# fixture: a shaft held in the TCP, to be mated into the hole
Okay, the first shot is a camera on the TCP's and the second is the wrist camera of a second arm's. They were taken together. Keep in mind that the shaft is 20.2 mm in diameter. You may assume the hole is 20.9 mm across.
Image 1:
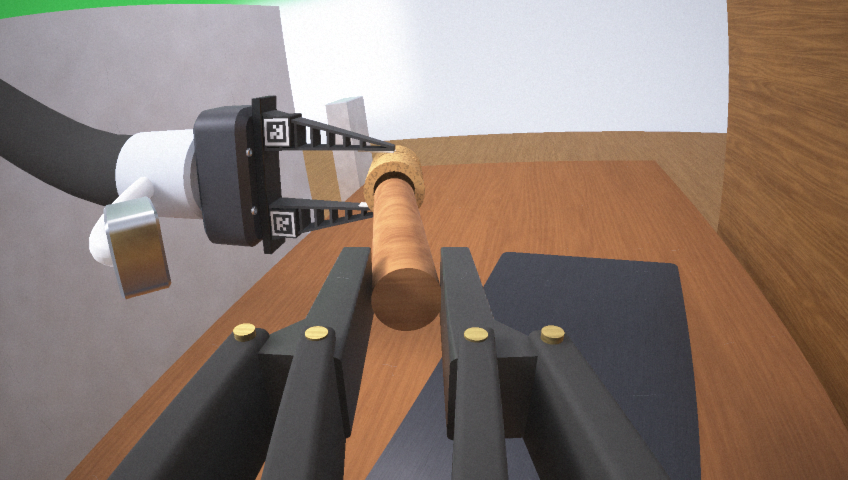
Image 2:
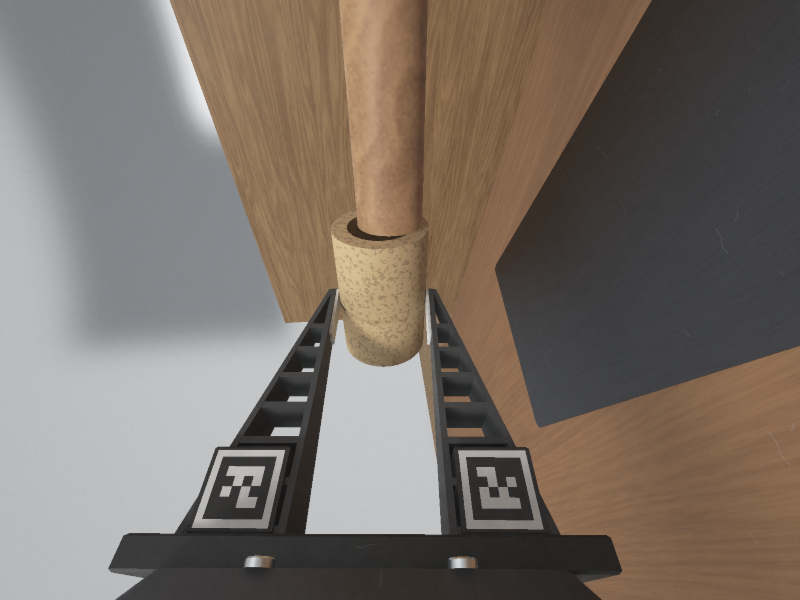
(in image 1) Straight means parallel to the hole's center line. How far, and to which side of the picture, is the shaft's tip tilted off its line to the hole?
3° to the left
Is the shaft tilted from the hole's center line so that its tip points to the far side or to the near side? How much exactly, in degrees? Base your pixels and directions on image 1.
far side, 1 degree
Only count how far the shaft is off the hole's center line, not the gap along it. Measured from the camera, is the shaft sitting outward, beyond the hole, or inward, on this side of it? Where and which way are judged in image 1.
Outward
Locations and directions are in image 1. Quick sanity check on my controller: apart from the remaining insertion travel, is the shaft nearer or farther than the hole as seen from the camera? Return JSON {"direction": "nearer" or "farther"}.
{"direction": "farther"}
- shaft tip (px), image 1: (394, 198)
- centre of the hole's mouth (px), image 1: (394, 191)
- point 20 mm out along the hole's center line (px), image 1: (393, 203)
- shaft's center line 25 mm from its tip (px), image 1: (396, 213)
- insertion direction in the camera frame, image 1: [-0.04, -0.36, 0.93]
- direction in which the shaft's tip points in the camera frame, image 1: [-0.09, -0.36, 0.93]
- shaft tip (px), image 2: (390, 223)
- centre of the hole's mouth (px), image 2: (380, 225)
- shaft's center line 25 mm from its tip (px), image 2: (387, 135)
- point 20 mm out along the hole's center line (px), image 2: (377, 159)
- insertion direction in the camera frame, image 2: [0.01, 0.80, 0.60]
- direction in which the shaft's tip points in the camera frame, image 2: [0.01, 0.83, 0.56]
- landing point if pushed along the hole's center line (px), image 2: (390, 225)
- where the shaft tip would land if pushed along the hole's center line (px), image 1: (394, 197)
